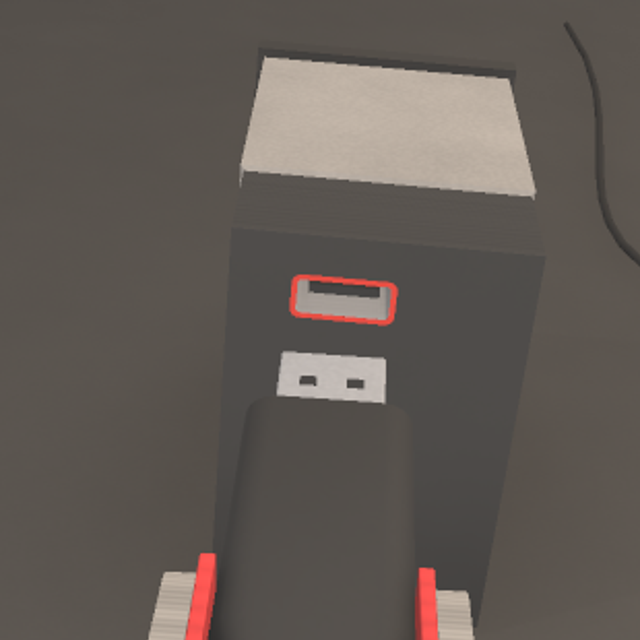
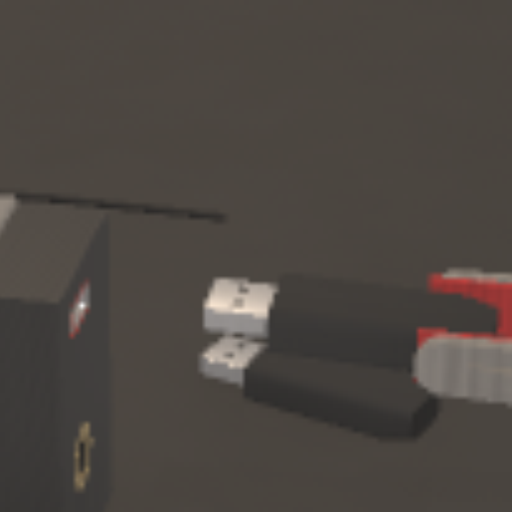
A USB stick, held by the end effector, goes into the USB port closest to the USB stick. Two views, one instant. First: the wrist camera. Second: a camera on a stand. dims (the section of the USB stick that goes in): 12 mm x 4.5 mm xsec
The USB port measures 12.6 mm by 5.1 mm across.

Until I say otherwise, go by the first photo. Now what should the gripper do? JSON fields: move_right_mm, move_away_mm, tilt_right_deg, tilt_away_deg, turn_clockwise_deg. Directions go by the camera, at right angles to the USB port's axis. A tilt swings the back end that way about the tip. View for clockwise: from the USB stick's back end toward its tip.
{"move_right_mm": 0.8, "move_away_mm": 4.8, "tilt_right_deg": 1, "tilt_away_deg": -2, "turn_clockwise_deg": 2}

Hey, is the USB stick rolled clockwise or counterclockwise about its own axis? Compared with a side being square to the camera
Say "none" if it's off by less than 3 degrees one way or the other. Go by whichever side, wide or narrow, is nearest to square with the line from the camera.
none
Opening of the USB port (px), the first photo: (343, 299)
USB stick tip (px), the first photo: (333, 370)
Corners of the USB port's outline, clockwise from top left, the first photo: (297, 279), (392, 287), (388, 320), (295, 311)
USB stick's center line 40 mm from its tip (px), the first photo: (313, 619)
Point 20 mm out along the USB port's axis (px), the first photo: (339, 381)
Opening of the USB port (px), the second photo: (79, 309)
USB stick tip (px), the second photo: (209, 303)
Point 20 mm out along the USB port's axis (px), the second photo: (184, 320)
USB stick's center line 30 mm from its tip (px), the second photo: (375, 324)
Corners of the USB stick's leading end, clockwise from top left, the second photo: (215, 277), (215, 297), (202, 329), (203, 308)
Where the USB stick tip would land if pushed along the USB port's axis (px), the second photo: (77, 289)
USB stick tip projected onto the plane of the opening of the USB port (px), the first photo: (338, 268)
